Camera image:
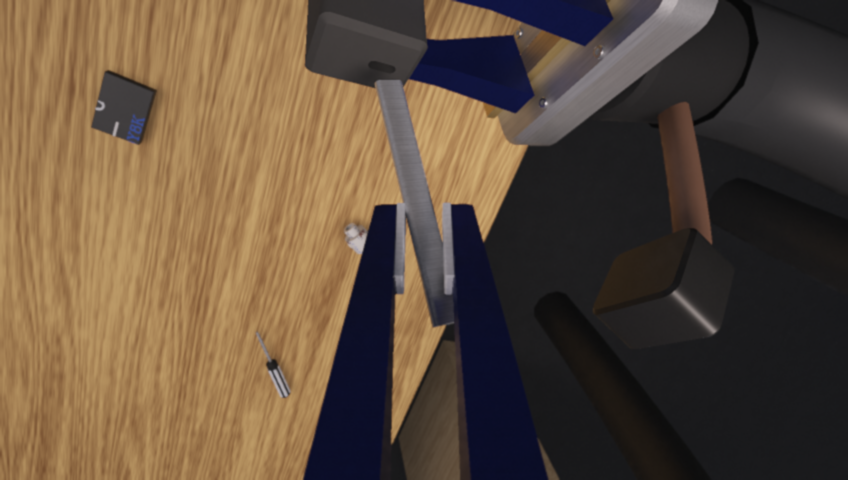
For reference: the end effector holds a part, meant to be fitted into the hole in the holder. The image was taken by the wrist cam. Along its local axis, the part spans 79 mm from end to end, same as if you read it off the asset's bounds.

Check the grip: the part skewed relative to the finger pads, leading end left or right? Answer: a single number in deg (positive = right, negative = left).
-13
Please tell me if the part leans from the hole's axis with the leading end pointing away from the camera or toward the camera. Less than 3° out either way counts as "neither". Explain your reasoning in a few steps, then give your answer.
If it were straight, the part would be seen about 50° from end-on
It's seen about 58° from end-on
Its rear end leans 58 - 50 = 8° away from the camera, so its leading end points toward the camera
Answer: toward
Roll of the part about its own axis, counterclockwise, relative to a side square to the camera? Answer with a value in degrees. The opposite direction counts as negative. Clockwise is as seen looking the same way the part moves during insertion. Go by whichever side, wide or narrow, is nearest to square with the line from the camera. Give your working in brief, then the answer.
Across its leading end, its midline runs from (374, 82) to (401, 82)
Square to the camera, that would run from (374, 85) to (401, 79)
So it's rolled about 24° clockwise
Answer: -24
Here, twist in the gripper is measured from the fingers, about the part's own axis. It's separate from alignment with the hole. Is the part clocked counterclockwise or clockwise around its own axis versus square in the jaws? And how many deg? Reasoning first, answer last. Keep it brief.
Across its leading end, its midline runs from (374, 82) to (401, 82)
Square in the fingers, that would run from (374, 85) to (402, 79)
So it's rolled about 21° clockwise
Answer: clockwise, 21°
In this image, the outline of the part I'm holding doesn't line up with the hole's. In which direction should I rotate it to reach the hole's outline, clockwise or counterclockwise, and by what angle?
Clockwise, 5°.
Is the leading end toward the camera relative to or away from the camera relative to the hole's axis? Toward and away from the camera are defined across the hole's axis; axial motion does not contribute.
toward
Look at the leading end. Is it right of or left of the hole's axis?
right
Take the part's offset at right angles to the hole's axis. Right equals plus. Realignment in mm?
-1.9 mm
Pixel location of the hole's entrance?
(382, 67)
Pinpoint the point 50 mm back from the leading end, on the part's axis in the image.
(423, 228)
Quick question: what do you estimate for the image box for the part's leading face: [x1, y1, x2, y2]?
[374, 79, 401, 85]
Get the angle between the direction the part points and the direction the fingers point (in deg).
28°
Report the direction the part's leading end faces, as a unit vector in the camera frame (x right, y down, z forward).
[-0.23, -0.95, 0.23]
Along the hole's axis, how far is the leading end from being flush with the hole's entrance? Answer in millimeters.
8.8 mm
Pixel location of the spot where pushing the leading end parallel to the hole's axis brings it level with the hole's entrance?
(387, 61)
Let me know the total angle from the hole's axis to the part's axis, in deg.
13°
